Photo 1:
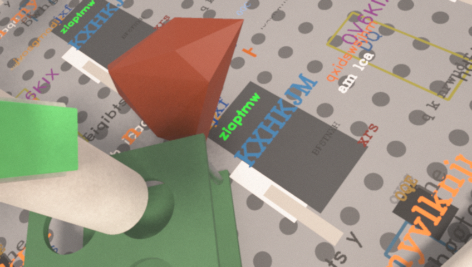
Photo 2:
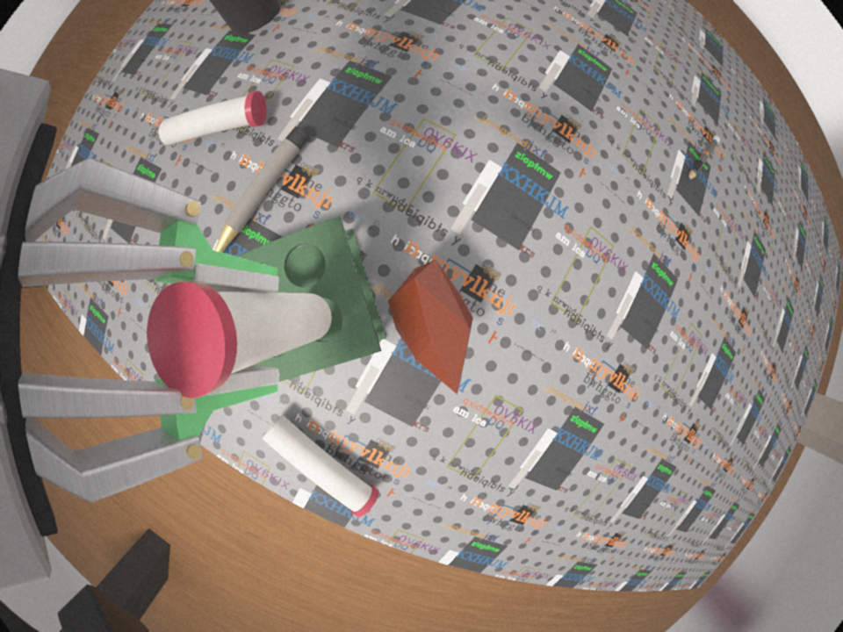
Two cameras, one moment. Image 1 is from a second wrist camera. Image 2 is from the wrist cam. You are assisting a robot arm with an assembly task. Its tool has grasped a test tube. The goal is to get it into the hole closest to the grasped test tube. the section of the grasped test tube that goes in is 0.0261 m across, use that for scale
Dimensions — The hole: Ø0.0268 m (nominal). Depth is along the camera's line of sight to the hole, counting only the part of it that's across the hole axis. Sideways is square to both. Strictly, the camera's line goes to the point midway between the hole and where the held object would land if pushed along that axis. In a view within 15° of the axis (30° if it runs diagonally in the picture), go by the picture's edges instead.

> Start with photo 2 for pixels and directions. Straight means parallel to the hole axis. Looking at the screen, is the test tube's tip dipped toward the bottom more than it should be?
Yes

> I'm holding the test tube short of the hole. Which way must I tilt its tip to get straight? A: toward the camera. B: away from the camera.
B

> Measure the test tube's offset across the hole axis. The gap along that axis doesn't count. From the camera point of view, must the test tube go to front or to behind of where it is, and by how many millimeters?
To front, 0.9 mm

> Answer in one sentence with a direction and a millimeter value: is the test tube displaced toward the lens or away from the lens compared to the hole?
It is displaced 0.9 mm away from the lens.

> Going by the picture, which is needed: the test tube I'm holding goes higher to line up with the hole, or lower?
lower

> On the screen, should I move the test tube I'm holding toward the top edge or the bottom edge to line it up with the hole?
bottom

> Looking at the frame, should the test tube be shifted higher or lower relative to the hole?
Lower
